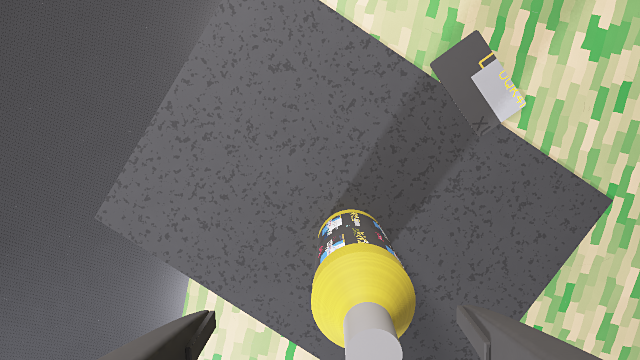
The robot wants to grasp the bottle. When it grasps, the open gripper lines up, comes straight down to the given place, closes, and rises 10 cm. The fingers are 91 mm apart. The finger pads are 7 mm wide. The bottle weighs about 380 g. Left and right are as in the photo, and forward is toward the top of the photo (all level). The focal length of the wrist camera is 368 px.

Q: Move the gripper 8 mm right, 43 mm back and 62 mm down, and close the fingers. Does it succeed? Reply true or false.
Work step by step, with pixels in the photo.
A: Open fingertips: [266, 336] and [429, 333]
Their height above the table: 168 mm
Way in: clear.
The fingers overlap it by 25 mm from their tips.
Width at the pads: 29 mm
Once gripped, the pads press on it head-on.
Weight: about 380 g
Center of mass: [356, 270], 4 mm horizontally from the middle of where it's gripped
The pads can hold that.
Answer: true

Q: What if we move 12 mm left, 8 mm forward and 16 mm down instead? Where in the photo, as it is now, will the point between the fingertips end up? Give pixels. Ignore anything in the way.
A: [305, 279]

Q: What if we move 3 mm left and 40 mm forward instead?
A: [328, 212]

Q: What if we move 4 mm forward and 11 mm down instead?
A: [334, 293]

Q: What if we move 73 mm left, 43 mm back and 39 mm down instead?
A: [188, 356]
